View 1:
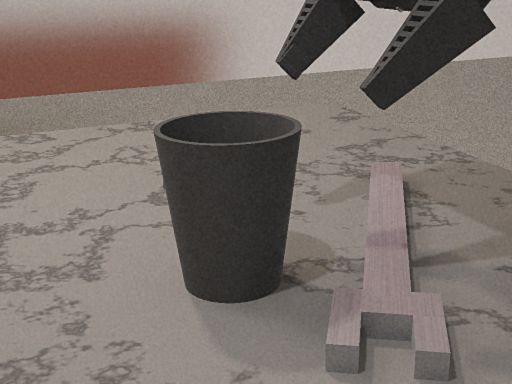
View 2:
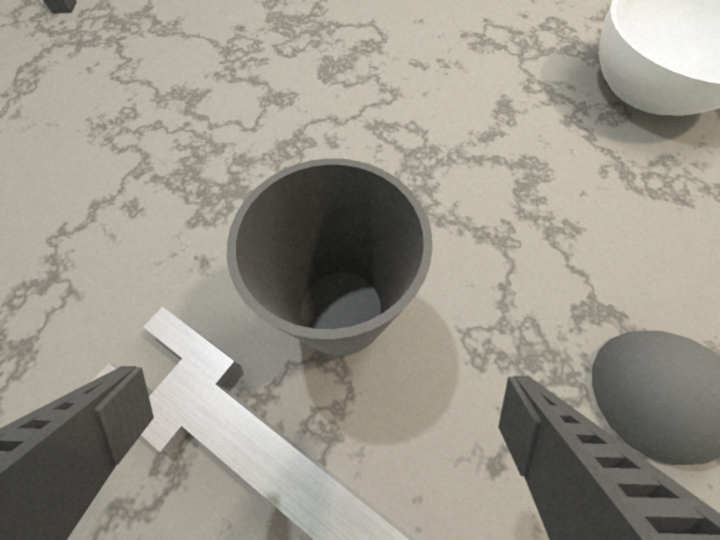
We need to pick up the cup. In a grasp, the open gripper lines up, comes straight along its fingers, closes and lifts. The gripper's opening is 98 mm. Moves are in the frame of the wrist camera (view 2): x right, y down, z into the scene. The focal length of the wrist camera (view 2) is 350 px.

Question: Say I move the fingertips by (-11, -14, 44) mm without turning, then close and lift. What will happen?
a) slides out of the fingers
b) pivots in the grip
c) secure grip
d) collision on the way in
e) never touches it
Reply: a
